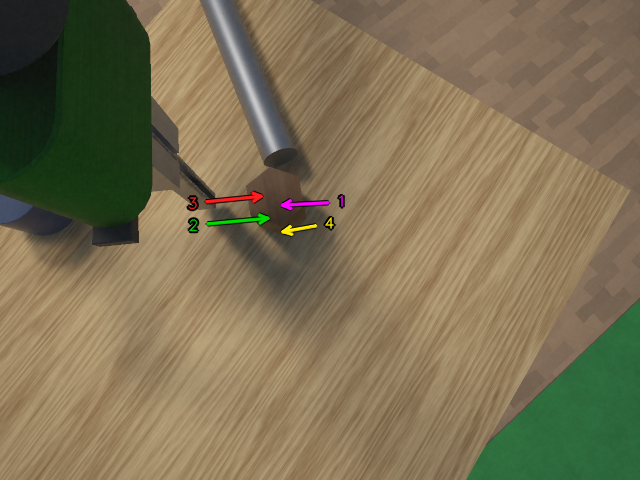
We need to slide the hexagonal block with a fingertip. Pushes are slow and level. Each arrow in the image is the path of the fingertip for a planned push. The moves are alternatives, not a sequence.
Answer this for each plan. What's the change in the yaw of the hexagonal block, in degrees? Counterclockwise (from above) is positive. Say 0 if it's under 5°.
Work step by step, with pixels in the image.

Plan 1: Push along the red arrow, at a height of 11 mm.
Center of mass: (277, 203)
Path: (206, 201) to (261, 196)
Looking along the push, its line passes 8 mm left of the center of mass.
Pushing on the left turns it clockwise.
Answer: -12

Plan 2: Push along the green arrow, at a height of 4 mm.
Center of mass: (277, 203)
Path: (207, 223) to (267, 218)
Looking along the push, its line passes 7 mm right of the center of mass.
Pushing on the right turns it counterclockwise.
Answer: 8
